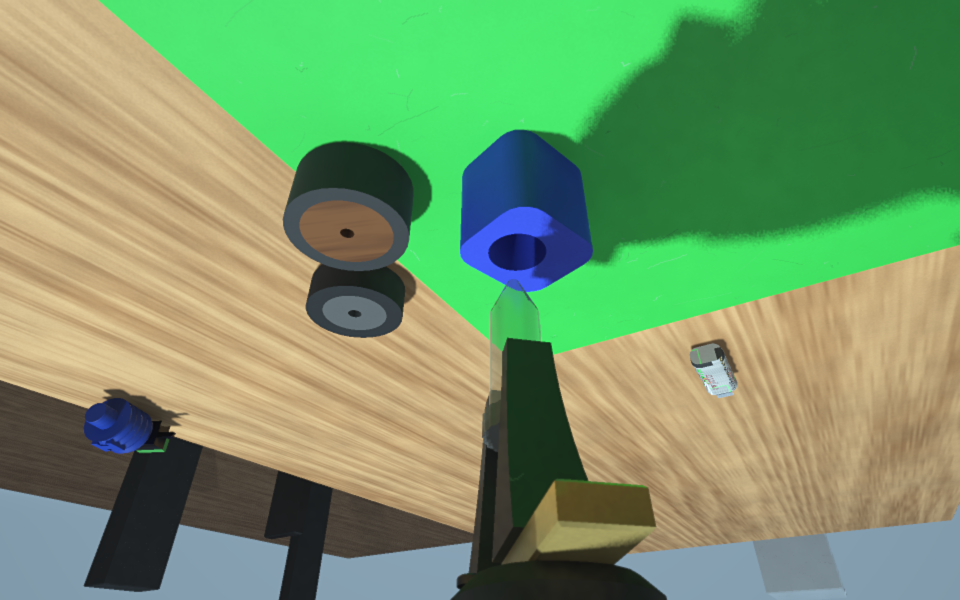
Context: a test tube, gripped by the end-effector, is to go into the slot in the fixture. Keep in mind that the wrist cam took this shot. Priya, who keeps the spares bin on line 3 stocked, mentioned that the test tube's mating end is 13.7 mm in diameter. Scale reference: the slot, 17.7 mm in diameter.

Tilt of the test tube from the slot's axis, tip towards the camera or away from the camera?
away
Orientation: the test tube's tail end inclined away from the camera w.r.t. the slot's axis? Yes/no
no
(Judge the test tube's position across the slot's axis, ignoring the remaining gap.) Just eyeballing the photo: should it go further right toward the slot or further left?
It should go further right.
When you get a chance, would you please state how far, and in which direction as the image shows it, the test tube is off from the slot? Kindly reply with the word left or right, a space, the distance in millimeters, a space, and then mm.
left 2 mm
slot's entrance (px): (517, 253)
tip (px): (513, 282)
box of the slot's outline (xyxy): [488, 233, 546, 270]
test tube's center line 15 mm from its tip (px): (514, 322)
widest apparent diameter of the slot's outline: 58 px
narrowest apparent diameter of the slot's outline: 37 px
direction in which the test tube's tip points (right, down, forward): [0.00, -0.74, 0.67]
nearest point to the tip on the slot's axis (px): (518, 283)
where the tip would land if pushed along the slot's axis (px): (511, 252)
